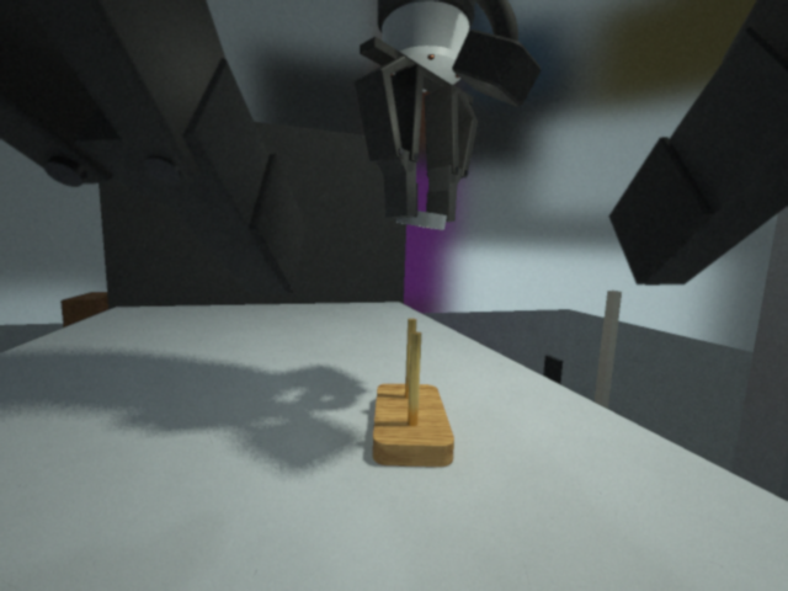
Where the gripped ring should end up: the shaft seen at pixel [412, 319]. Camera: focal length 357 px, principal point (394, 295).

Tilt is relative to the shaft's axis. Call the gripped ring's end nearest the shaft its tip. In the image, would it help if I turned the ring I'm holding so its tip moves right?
Yes

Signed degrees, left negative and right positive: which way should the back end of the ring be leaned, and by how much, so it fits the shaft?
-7°

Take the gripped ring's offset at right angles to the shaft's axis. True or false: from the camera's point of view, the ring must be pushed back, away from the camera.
False

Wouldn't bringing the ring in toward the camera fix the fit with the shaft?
Yes
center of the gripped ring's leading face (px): (420, 225)
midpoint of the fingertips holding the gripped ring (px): (422, 219)
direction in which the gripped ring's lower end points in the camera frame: [-0.16, 0.96, 0.23]
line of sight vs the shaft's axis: 78 deg
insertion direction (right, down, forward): [-0.03, 0.99, 0.14]
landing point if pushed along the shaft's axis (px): (416, 315)
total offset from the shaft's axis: 17 mm
